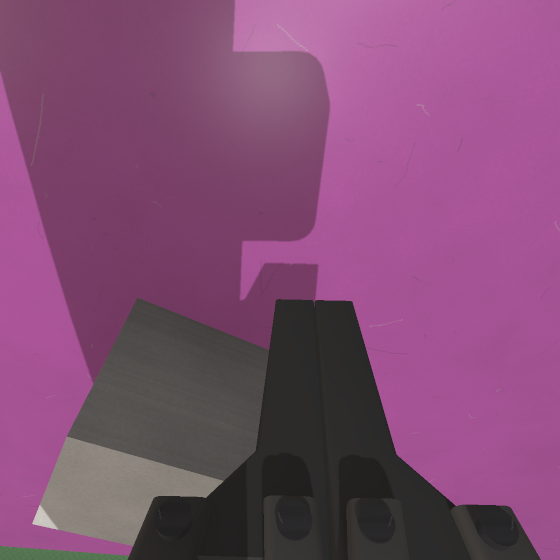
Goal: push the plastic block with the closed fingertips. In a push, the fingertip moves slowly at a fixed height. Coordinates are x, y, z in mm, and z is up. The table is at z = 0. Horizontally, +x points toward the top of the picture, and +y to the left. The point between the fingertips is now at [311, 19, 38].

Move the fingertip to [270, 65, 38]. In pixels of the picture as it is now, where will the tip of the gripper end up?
[156, 429]

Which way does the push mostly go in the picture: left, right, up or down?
left

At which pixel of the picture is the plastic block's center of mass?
[163, 429]

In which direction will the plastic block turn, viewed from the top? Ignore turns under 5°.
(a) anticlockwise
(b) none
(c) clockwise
a

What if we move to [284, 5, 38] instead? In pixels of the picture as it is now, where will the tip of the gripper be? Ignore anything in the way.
[353, 405]

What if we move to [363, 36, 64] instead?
[191, 171]

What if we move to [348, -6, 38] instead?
[452, 199]

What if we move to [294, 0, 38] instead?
[378, 382]

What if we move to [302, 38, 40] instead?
[236, 367]

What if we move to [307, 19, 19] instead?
[307, 301]

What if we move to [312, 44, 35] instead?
[211, 323]
